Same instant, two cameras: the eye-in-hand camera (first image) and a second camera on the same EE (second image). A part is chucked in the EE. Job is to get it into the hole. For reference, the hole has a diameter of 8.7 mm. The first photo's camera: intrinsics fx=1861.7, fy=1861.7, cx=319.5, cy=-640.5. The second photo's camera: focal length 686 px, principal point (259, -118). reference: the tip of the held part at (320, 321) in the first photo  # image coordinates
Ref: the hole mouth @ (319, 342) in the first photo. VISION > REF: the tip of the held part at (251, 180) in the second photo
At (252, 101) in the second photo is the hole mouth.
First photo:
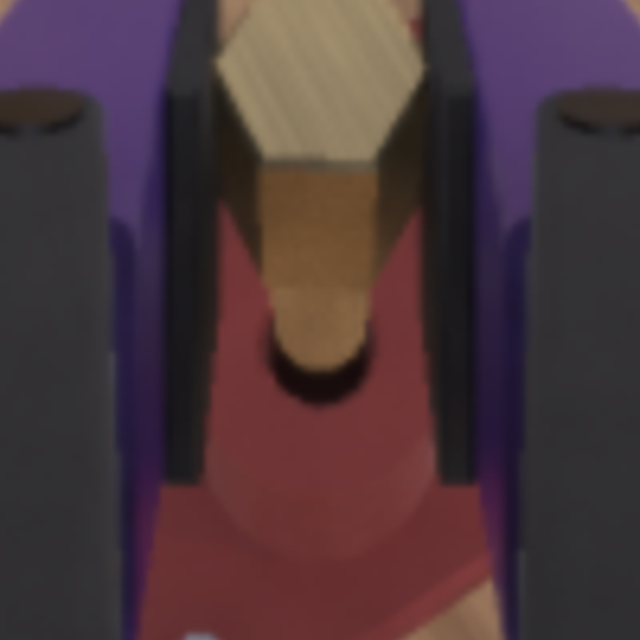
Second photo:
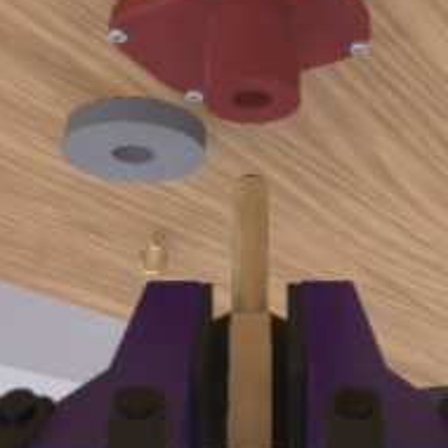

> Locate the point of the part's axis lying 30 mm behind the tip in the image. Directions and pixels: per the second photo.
(249, 371)
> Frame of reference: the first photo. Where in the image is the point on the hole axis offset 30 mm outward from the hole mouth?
(319, 195)
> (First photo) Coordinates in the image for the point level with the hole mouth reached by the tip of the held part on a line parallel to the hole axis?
(320, 401)
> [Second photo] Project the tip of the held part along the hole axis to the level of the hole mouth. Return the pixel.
(251, 91)
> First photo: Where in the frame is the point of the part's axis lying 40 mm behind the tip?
(320, 76)
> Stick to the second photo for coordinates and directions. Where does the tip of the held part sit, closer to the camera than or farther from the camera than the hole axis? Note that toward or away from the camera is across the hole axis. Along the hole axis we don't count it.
closer
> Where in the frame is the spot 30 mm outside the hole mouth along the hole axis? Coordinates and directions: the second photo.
(251, 254)
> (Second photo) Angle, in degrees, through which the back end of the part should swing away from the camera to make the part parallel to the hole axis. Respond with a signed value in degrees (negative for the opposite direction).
0.0
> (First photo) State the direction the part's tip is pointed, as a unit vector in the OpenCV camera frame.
[0.00, 0.71, 0.71]
